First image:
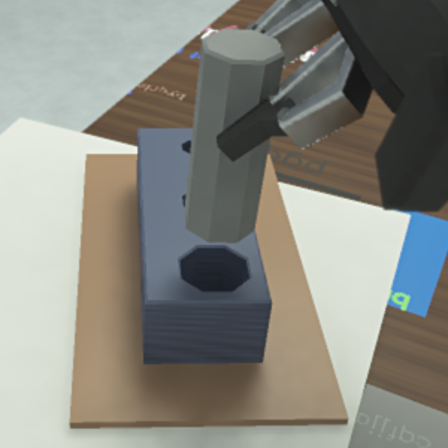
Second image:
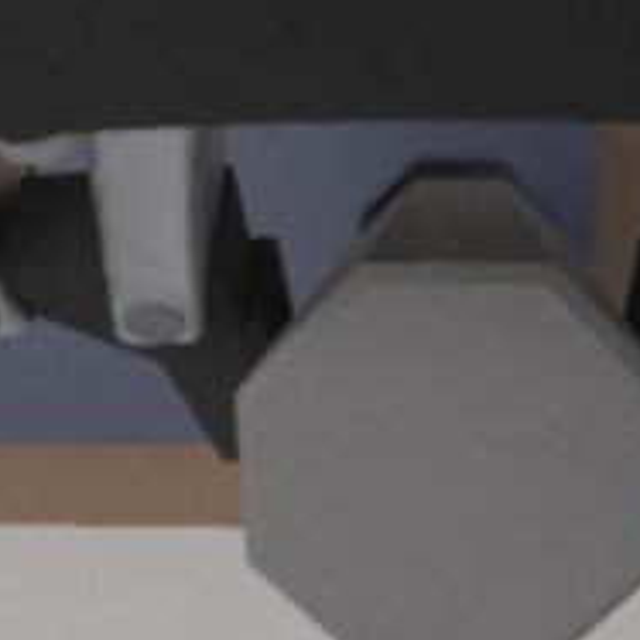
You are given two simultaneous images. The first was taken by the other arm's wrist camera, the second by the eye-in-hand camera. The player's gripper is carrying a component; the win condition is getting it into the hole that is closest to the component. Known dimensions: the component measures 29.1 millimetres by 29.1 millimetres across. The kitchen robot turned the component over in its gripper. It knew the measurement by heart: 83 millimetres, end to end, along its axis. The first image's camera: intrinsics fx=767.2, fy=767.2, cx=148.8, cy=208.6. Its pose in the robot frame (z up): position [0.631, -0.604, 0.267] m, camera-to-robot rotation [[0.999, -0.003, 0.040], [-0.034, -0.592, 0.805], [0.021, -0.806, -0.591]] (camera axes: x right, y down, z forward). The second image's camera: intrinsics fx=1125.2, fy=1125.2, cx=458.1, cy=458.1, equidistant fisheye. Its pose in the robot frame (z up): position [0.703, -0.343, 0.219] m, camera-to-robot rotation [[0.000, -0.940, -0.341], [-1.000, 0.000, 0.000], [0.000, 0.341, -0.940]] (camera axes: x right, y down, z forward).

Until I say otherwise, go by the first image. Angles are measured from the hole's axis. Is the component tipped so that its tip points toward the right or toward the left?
Its tip points toward the left.

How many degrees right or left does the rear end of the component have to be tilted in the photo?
2° left.
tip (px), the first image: [218, 223]
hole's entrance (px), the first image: [214, 267]
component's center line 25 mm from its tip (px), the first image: [225, 175]
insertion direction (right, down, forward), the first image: [-0.02, 0.81, 0.59]
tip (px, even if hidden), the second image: [459, 284]
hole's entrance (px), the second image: [459, 254]
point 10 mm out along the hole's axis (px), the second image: [459, 265]
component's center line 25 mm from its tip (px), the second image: [459, 319]
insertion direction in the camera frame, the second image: [0.00, -0.34, 0.94]
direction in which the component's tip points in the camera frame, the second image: [0.00, -0.31, 0.95]
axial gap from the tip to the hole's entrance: 25 mm
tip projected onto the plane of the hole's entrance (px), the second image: [459, 254]
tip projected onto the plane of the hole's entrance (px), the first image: [214, 267]

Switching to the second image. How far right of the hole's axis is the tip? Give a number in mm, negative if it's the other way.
0

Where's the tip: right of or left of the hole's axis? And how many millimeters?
0 mm

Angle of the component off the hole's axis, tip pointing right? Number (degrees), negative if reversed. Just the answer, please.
0
